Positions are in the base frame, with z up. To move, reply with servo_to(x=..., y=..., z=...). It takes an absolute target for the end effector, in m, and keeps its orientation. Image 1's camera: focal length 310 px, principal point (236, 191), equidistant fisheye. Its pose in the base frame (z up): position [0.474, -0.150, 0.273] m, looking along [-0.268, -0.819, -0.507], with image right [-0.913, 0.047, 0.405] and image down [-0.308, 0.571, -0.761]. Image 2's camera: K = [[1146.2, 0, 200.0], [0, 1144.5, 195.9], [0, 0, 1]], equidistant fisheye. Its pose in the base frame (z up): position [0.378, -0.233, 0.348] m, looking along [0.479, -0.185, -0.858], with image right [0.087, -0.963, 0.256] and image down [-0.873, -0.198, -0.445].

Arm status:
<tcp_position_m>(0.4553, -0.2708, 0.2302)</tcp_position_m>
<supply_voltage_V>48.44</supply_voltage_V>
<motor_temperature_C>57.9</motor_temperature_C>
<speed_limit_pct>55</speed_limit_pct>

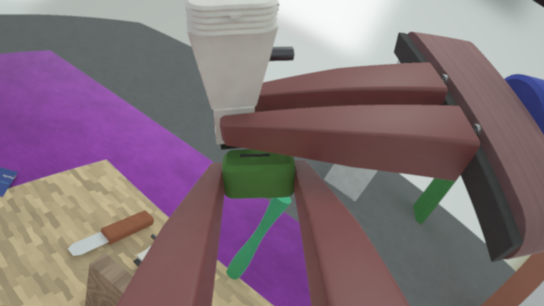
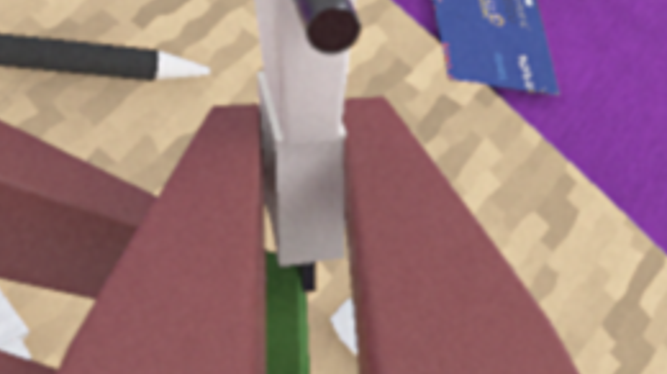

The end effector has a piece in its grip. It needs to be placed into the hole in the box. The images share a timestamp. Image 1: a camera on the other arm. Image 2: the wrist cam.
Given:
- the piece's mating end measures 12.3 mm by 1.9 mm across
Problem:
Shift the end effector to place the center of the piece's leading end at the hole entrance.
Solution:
servo_to(x=0.4469, y=-0.2640, z=0.2331)

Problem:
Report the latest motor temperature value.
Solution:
57.9 C
